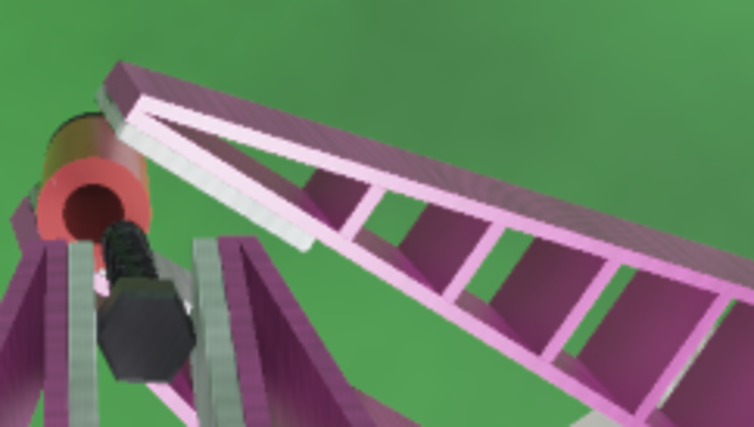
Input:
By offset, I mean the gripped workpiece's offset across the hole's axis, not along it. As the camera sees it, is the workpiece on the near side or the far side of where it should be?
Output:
the far side
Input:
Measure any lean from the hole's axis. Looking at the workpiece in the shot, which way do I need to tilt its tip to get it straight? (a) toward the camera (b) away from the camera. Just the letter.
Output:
a
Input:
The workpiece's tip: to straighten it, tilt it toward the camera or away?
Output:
Toward, by 2°.
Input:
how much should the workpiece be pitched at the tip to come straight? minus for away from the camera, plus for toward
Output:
+2°
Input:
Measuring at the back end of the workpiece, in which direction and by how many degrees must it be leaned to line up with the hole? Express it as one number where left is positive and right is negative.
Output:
+3°
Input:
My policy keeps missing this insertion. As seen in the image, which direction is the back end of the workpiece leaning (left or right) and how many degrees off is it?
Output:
Right, 3 degrees
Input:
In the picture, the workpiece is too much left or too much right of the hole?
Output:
Too much right
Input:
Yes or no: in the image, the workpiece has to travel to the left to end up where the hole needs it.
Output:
Yes
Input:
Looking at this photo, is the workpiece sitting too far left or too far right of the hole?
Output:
It's sitting too far right.
